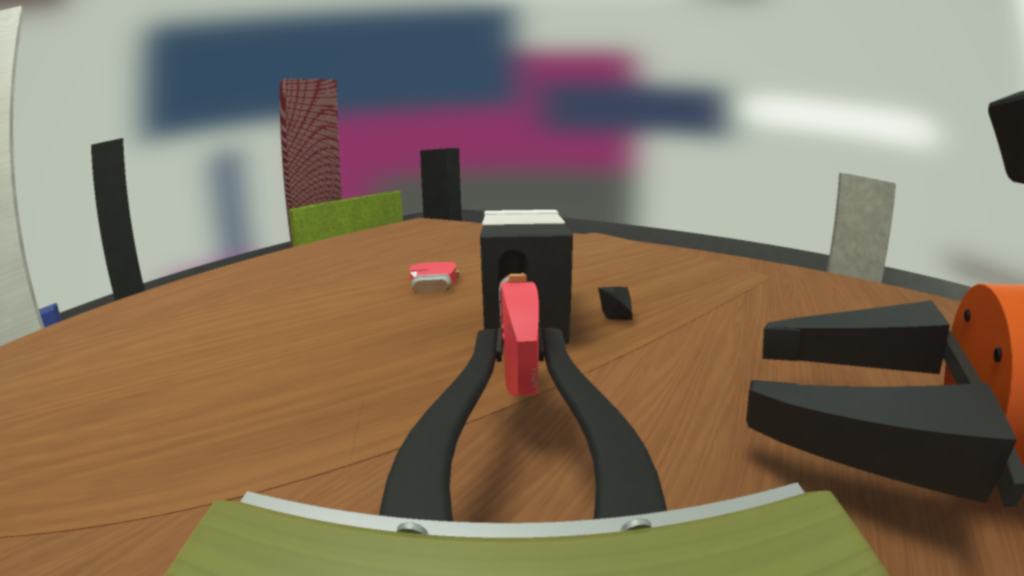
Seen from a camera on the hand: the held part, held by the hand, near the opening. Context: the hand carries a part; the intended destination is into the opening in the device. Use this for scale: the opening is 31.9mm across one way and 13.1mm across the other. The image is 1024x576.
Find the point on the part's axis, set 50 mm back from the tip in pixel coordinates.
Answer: (525, 360)
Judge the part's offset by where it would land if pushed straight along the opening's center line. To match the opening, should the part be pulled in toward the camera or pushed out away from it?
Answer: Pulled in
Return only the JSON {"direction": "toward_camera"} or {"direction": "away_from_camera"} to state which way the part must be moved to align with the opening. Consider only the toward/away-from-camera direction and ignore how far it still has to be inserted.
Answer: {"direction": "toward_camera"}
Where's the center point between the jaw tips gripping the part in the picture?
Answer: (519, 332)
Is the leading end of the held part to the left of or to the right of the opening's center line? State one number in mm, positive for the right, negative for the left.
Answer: -1
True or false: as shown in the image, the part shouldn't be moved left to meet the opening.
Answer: True
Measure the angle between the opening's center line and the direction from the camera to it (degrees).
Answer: 18.1°
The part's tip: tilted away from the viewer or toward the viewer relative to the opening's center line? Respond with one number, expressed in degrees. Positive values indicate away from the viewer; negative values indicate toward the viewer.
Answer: +0.6
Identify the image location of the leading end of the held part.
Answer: (512, 305)
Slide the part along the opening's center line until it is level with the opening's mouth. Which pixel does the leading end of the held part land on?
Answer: (511, 286)
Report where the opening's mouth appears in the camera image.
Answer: (513, 282)
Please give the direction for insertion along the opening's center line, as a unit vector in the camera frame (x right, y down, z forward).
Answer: [-0.02, -0.32, 0.95]
